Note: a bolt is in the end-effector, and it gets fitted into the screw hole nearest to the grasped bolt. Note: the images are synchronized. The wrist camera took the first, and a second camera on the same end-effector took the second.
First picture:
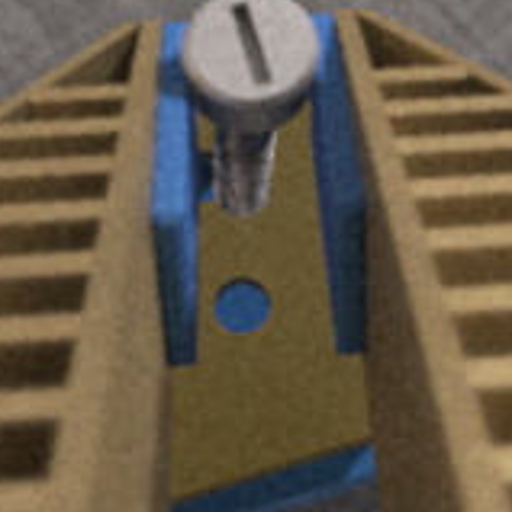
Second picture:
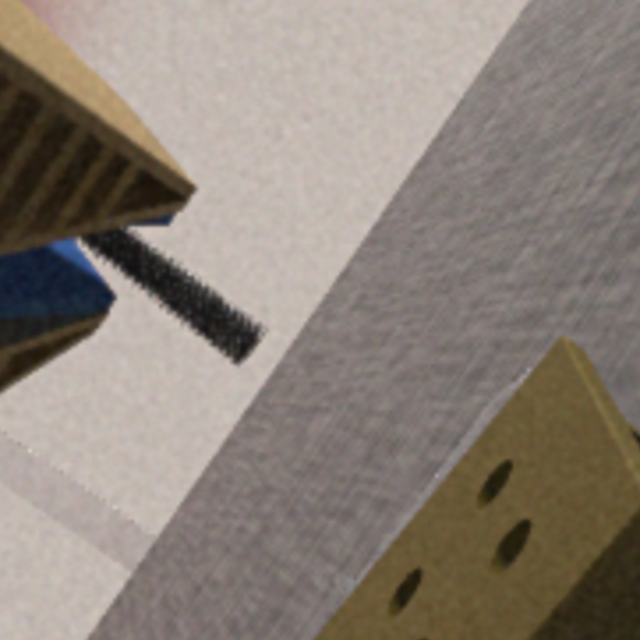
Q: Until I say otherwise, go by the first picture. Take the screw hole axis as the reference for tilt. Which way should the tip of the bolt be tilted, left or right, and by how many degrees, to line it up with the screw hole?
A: Right, 1.7 degrees
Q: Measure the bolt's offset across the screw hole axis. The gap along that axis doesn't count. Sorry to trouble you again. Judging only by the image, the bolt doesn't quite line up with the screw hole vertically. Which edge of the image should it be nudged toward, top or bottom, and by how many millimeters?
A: Bottom, 1.9 mm
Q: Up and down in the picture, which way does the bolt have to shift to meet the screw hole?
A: Down
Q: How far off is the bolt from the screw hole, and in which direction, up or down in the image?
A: 1.9 mm up
